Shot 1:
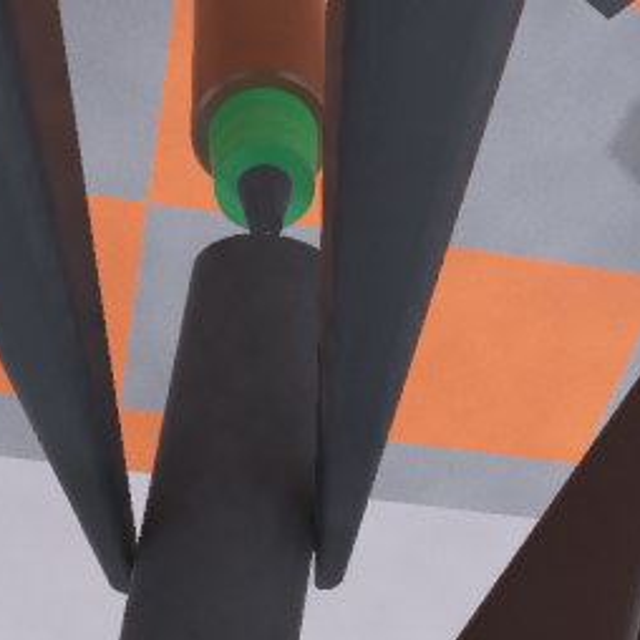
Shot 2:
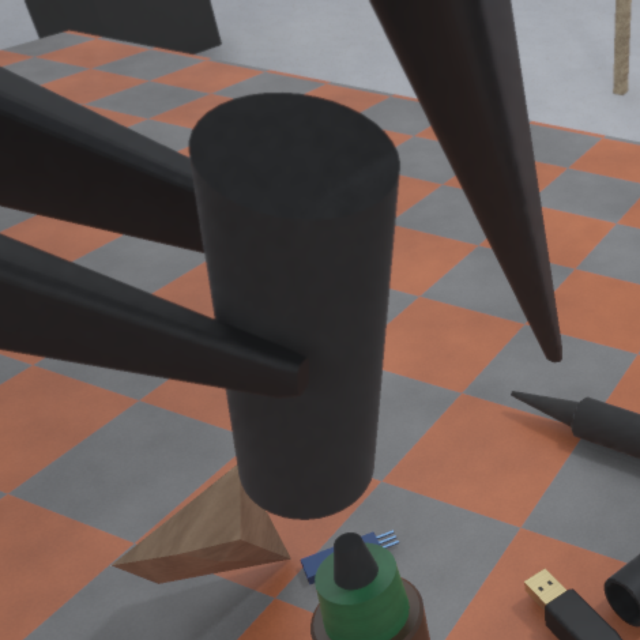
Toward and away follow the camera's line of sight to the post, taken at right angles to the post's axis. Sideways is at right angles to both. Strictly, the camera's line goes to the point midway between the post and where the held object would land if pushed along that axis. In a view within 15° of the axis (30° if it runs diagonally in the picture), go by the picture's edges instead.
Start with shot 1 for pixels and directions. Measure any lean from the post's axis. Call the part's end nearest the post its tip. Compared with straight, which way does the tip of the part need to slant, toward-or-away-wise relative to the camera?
Away from the camera

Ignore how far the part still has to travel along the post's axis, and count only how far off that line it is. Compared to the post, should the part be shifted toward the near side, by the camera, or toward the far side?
Toward the far side, 3.2 mm.

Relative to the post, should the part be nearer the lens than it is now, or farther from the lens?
Farther

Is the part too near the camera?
Yes

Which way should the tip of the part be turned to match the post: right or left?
Left

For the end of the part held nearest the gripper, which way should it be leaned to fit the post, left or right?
right
